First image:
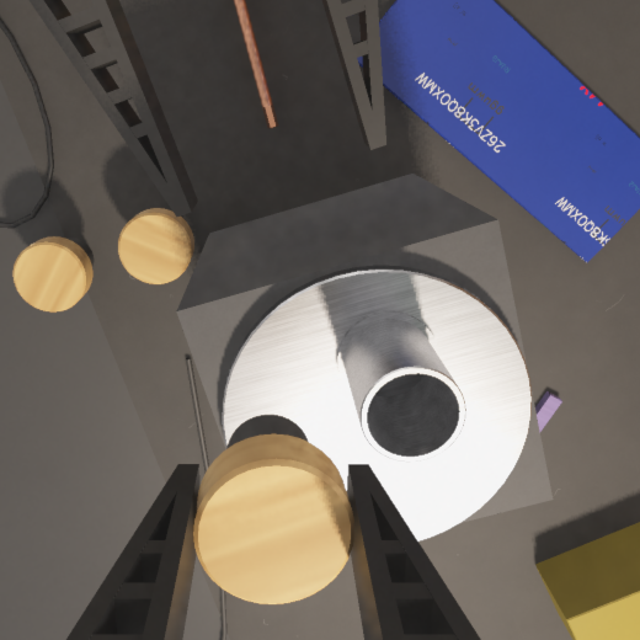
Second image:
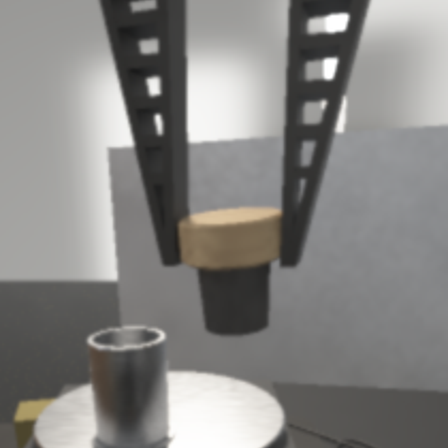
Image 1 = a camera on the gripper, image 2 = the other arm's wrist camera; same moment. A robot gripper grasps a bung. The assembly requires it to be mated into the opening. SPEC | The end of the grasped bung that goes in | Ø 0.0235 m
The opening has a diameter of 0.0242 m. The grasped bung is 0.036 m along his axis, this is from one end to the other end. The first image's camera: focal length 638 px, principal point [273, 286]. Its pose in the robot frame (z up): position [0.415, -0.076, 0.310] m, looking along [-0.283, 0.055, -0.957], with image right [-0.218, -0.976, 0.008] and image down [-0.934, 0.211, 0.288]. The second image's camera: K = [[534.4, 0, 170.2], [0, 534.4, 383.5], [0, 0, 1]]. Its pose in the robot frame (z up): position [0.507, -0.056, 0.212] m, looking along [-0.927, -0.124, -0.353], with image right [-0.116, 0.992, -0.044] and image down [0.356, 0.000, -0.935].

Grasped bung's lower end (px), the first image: [268, 453]
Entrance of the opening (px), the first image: [413, 416]
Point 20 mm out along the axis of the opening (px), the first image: [432, 458]
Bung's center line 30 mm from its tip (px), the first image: [273, 519]
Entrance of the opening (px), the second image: [126, 337]
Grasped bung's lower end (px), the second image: [236, 325]
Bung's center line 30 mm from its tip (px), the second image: [231, 235]
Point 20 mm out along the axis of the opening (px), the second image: [122, 280]
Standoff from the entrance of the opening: 3.8 mm
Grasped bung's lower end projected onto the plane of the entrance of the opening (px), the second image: [236, 335]
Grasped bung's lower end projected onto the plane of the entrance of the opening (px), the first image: [268, 445]
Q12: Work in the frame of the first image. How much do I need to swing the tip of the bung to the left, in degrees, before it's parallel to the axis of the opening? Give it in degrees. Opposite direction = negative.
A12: -3.0
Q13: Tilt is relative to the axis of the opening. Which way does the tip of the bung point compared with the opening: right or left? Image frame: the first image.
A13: Left
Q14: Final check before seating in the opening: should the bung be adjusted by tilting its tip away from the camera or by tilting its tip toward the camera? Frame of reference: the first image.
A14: It should be adjusted by tilting its tip 4.2° toward the camera.
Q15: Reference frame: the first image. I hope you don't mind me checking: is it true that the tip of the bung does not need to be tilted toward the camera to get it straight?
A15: No
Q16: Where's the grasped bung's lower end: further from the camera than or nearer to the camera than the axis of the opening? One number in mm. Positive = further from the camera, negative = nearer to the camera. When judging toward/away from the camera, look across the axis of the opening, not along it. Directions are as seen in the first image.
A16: 0.2
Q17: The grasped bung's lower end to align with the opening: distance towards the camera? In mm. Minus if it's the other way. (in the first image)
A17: 0.2
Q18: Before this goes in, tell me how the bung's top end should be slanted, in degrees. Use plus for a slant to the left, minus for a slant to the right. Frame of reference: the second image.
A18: -3.5°
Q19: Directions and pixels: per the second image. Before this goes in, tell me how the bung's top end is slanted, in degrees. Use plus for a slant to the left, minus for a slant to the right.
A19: +3.5°
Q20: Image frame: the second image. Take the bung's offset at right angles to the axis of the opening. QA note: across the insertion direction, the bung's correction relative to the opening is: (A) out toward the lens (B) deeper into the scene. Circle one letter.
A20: B
